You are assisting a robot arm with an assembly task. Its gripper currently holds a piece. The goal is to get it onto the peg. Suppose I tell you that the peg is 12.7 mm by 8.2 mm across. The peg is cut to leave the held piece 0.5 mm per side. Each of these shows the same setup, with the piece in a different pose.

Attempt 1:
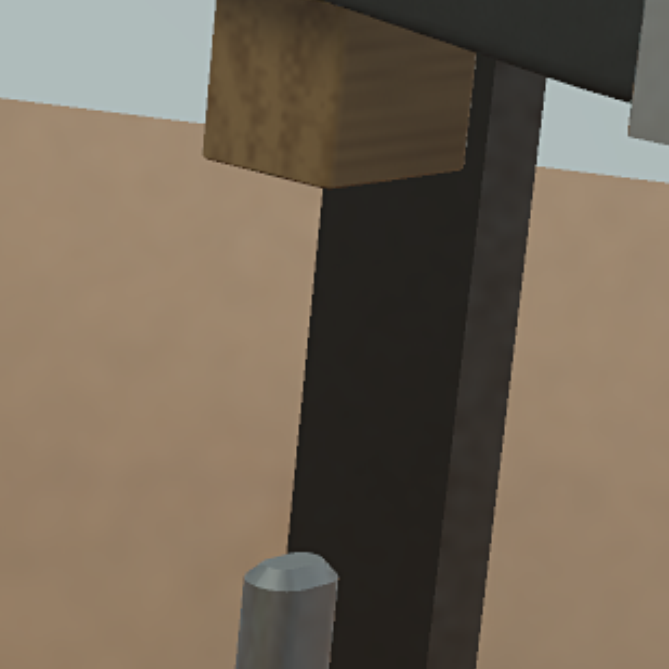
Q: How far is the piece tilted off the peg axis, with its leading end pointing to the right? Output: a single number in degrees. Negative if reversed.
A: 0.0

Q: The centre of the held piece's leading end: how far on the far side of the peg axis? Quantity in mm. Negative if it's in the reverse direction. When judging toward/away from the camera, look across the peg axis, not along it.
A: 0.0

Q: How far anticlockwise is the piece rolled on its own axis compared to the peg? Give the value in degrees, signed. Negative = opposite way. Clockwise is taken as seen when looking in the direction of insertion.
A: 0.0

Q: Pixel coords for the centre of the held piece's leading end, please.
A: (332,163)

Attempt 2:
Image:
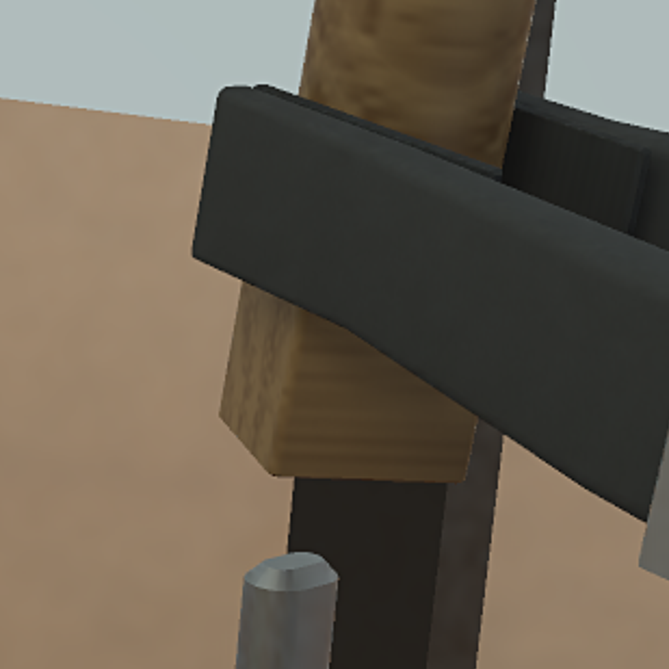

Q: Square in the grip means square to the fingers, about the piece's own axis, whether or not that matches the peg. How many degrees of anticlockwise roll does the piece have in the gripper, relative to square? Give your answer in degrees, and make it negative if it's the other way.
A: -27.8

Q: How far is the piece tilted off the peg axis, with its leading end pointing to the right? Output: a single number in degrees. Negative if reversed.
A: -4.5

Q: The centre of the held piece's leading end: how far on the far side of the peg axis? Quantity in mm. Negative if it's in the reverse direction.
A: -3.1

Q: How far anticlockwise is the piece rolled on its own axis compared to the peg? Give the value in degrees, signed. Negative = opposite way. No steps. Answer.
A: -27.8

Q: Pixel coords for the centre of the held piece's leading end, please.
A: (339,448)

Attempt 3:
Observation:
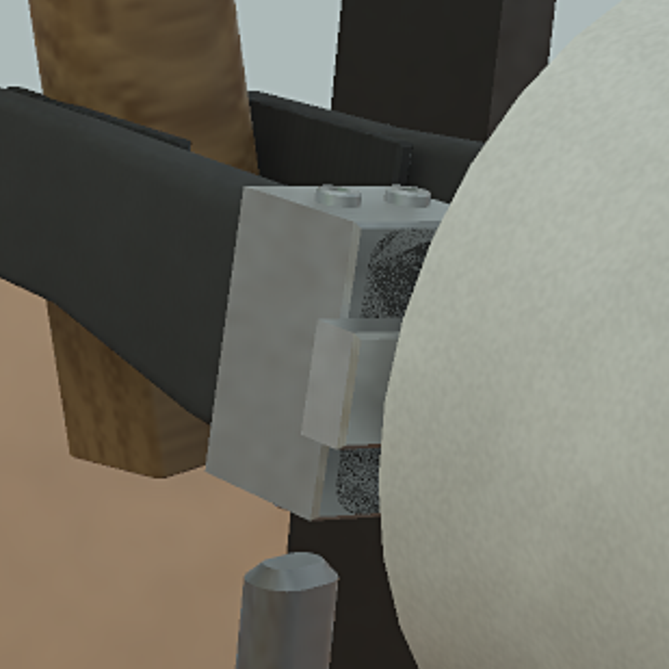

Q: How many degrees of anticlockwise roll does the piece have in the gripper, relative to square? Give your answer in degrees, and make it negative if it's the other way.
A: -1.2

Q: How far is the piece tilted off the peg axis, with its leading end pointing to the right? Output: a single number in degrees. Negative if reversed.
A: 12.8

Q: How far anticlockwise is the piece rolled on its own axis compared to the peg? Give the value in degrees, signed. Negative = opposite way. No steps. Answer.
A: -10.6

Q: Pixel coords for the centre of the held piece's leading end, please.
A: (195,441)

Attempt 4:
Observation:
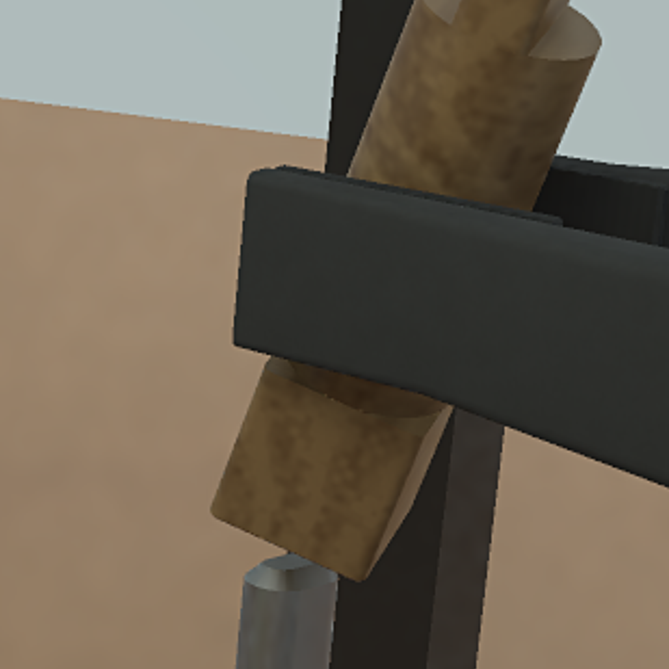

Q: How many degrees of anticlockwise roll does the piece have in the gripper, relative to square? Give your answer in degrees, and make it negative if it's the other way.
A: 17.0

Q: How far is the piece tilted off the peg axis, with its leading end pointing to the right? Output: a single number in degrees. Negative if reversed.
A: -14.1

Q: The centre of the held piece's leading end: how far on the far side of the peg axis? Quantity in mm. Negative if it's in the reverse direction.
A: 2.2

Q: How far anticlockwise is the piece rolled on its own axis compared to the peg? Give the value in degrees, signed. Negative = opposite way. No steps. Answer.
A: 28.0

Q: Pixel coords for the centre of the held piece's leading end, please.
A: (311,510)

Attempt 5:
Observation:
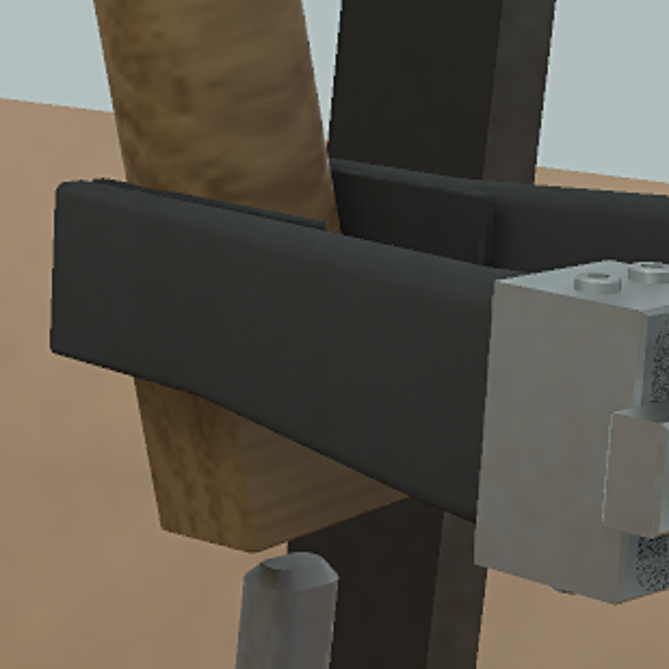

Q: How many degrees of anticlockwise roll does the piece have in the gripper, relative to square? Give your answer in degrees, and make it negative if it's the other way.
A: -12.1

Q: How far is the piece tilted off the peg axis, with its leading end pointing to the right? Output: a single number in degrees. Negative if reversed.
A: 14.7

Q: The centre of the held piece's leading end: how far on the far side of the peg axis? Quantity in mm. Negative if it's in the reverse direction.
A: -0.8

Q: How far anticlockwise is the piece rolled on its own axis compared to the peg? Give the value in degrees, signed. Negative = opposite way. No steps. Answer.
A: -11.2

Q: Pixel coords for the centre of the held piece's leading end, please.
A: (287,511)

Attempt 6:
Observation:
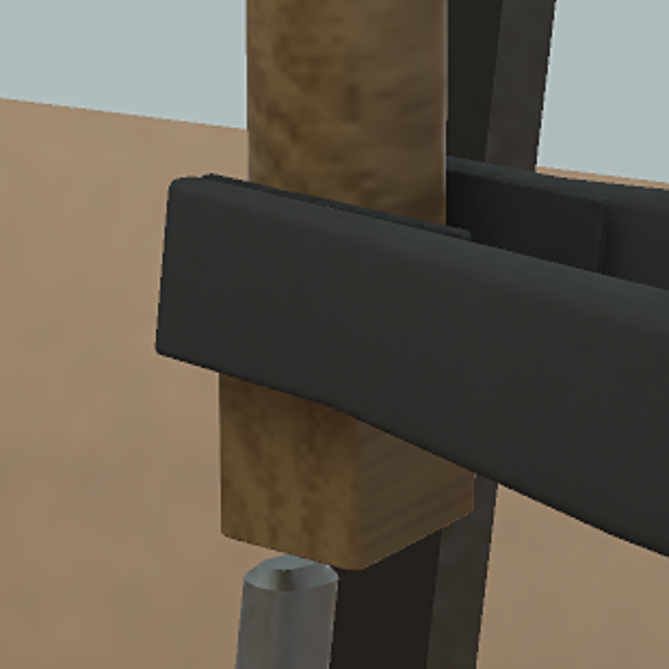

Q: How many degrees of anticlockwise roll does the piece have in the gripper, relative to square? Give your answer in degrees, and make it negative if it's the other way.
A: -0.1

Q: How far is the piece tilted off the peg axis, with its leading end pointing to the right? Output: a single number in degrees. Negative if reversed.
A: 5.7

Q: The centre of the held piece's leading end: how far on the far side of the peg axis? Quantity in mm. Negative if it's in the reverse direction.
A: -5.8

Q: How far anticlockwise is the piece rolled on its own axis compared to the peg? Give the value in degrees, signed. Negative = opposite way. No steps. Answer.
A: 5.9

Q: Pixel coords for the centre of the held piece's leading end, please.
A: (348,522)

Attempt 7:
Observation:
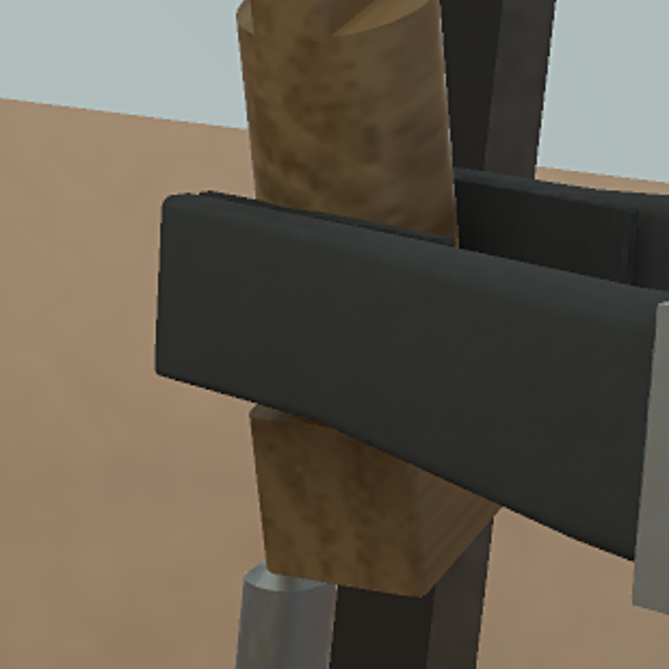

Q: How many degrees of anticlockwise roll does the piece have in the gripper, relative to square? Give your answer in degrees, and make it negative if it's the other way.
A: 15.7

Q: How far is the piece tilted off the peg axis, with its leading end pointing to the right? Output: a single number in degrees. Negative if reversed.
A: 10.2

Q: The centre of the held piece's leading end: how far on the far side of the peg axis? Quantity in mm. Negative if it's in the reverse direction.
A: -9.2

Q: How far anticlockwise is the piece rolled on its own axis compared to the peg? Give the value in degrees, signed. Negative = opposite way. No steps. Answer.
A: 15.8

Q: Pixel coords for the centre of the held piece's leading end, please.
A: (387,536)

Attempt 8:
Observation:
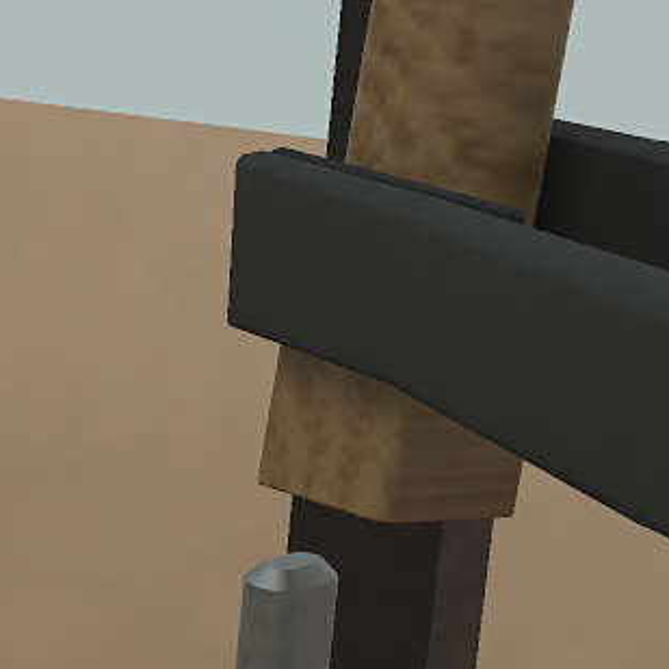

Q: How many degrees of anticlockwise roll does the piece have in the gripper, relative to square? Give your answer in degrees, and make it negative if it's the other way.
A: 0.2

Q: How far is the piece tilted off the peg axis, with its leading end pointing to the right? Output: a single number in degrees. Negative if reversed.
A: -3.8

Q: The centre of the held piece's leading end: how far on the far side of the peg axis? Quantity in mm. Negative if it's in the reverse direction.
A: -7.0

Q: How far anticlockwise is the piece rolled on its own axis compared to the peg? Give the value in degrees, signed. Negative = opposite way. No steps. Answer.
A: 0.0

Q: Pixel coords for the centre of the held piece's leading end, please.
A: (384,500)
